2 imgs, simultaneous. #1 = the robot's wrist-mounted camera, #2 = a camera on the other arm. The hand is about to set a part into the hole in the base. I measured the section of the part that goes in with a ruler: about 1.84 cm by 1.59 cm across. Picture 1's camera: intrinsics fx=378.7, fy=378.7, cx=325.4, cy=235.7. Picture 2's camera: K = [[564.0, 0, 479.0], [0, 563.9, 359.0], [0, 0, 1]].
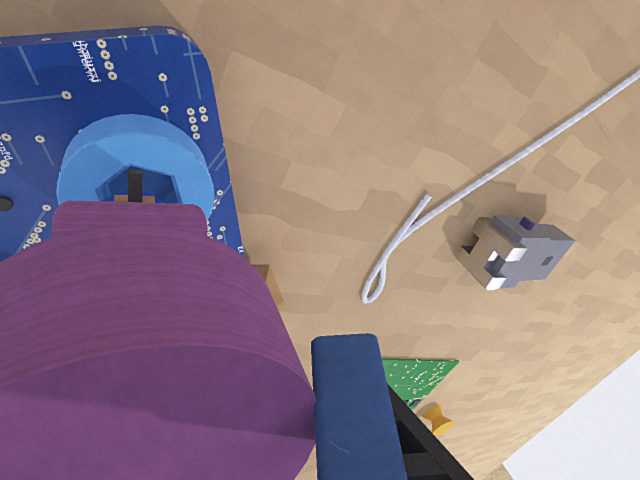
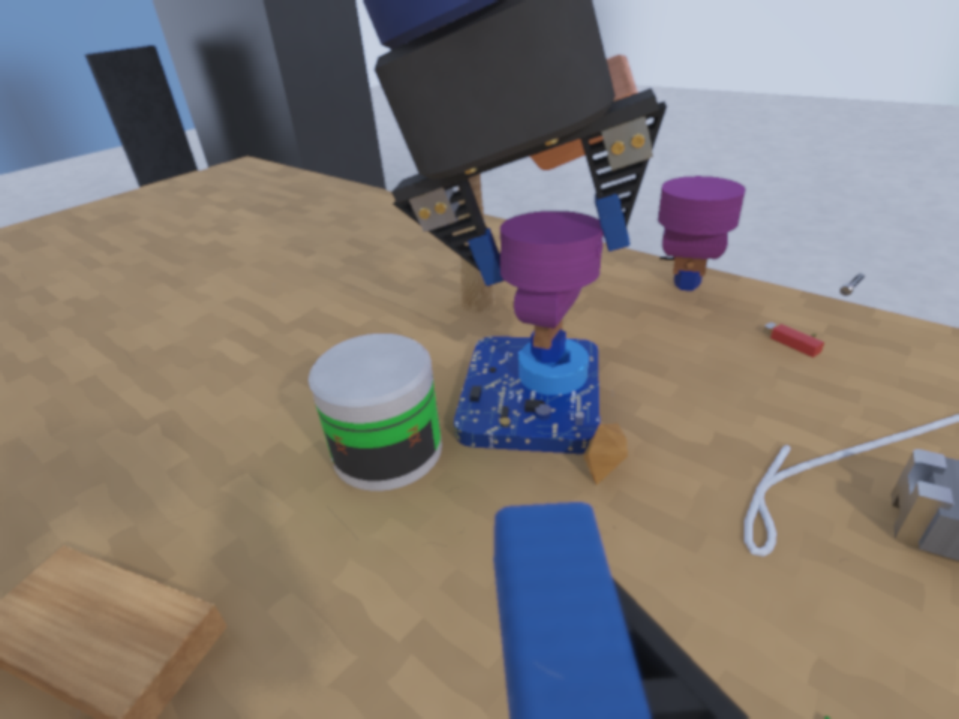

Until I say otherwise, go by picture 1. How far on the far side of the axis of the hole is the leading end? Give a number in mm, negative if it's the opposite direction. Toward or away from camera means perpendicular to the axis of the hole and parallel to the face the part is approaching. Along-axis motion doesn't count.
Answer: +3.1
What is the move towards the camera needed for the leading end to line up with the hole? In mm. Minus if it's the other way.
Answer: +3.1
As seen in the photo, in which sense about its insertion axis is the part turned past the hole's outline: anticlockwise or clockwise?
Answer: clockwise
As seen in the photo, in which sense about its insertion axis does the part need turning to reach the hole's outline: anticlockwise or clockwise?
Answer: anticlockwise
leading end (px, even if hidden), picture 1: [134, 212]
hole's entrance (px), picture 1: [142, 200]
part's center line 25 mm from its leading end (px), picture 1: [135, 271]
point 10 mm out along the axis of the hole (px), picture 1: [143, 222]
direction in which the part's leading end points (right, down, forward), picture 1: [-0.39, -0.53, 0.75]
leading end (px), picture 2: [547, 356]
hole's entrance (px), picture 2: [553, 355]
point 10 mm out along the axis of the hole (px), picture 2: [553, 339]
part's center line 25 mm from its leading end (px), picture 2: [549, 313]
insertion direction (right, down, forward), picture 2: [0.06, 0.82, 0.57]
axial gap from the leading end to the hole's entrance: 1.2 mm
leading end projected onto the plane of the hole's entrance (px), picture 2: [547, 358]
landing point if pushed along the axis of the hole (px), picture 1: [134, 210]
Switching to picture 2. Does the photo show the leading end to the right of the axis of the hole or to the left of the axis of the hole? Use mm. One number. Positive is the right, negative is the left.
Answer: -2.7
